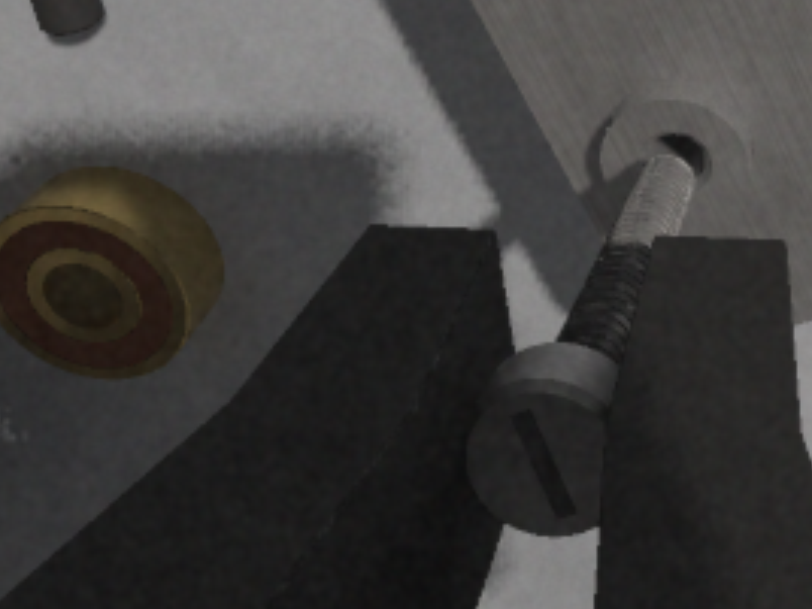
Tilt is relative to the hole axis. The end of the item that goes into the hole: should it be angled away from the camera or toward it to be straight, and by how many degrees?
Toward the camera, 11°

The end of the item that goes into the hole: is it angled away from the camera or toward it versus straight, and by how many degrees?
Away from the camera, 11°

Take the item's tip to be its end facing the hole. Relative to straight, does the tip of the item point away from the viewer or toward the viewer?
away

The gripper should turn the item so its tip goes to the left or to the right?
So the tip goes to the left.

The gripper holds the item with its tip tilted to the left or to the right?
The tip is tilted to the right.

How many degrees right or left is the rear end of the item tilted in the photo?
4° left.

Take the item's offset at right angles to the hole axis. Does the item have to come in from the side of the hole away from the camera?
No
